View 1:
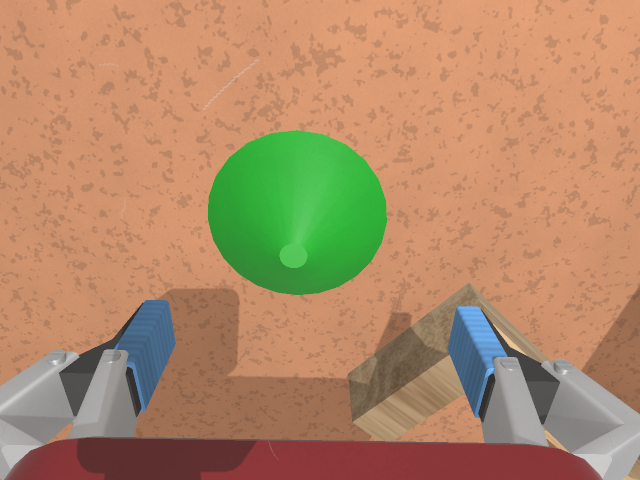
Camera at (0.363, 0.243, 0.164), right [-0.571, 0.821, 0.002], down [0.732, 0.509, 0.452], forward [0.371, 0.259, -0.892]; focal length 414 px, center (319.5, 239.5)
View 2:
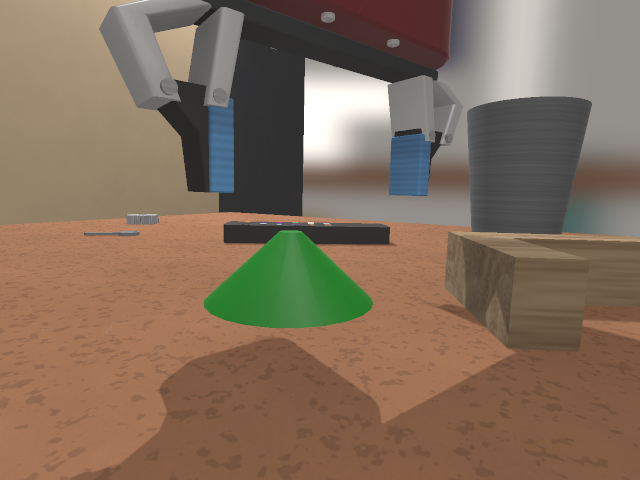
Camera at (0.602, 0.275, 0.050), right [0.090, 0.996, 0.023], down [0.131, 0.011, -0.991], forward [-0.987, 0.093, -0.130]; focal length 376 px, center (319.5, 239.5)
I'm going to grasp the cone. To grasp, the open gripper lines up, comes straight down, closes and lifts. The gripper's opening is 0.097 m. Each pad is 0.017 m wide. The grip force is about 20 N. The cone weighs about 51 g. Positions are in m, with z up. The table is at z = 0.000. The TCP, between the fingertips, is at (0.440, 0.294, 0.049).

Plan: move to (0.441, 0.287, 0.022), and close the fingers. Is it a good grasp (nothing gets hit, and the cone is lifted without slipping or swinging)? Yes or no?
No

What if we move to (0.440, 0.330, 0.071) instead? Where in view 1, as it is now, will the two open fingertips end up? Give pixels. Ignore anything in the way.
(252, 415) and (550, 420)

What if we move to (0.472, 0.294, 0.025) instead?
(158, 335) and (385, 340)
